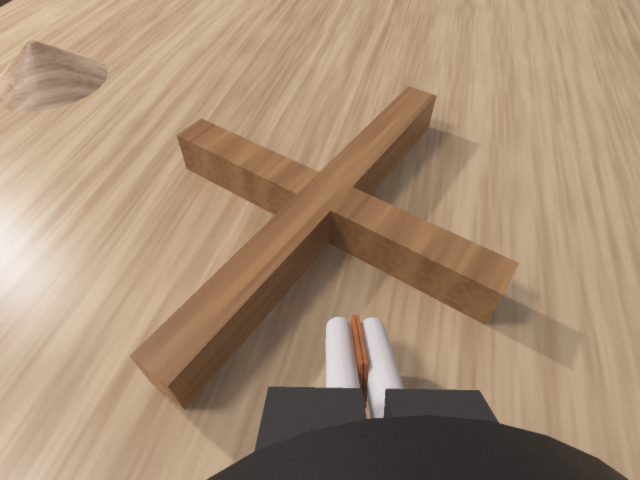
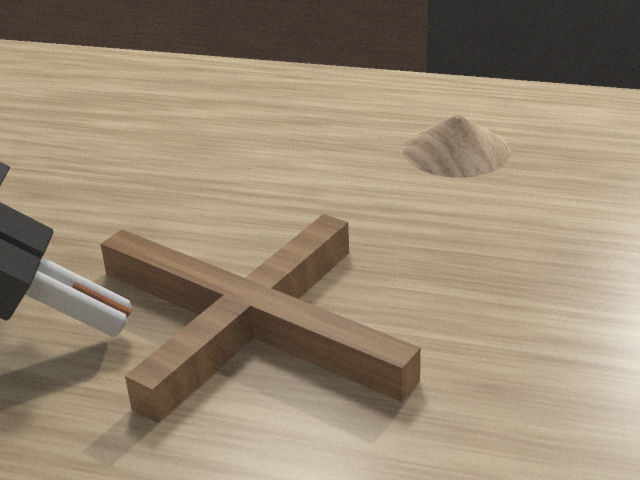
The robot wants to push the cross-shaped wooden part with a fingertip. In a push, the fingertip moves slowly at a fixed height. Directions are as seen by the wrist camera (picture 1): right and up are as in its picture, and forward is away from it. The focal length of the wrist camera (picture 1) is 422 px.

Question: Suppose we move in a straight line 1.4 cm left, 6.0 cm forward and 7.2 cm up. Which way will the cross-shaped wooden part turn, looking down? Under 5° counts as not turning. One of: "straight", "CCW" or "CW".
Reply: straight
